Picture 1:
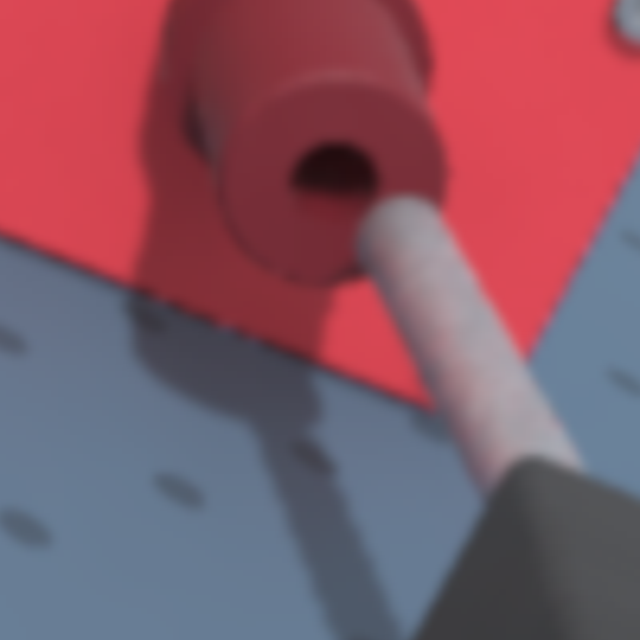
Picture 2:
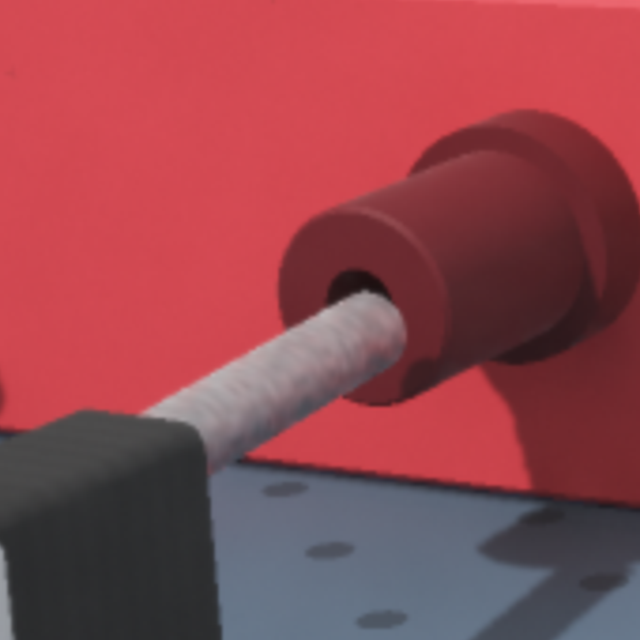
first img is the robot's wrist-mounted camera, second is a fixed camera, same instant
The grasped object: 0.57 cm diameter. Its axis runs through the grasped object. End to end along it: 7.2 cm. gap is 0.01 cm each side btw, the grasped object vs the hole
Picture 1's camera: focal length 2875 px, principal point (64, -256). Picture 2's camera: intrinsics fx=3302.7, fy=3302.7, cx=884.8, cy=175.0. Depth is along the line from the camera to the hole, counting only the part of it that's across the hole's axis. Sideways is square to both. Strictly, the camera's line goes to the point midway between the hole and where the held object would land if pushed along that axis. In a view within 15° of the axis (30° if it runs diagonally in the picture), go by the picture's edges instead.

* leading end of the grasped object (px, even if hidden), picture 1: (398, 235)
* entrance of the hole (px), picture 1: (334, 182)
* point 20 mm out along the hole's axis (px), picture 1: (378, 324)
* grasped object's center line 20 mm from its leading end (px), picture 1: (487, 401)
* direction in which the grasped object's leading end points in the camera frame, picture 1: [-0.15, -0.31, 0.94]
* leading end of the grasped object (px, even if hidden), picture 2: (373, 329)
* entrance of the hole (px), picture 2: (360, 308)
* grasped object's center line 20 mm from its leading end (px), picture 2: (233, 411)
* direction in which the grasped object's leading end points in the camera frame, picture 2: [0.32, -0.23, 0.92]
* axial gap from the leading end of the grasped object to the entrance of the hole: 4 mm
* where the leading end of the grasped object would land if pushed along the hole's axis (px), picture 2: (406, 314)
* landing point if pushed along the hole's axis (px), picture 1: (388, 207)
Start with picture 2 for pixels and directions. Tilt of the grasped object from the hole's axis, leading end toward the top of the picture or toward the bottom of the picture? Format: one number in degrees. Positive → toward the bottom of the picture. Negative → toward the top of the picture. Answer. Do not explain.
-3
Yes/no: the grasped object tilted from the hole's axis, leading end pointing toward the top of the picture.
yes
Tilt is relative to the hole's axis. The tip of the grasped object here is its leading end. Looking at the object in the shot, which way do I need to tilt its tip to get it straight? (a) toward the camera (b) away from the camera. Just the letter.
a
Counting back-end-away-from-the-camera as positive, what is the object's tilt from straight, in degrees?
-6 degrees
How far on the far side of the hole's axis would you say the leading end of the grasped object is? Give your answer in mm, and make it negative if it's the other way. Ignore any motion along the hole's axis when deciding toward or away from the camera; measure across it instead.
-4
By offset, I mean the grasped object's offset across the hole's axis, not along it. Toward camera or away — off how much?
4 mm toward the camera.
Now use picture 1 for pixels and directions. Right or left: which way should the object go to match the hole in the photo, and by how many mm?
Left, 3 mm
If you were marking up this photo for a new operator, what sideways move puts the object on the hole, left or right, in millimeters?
Left, 3 mm
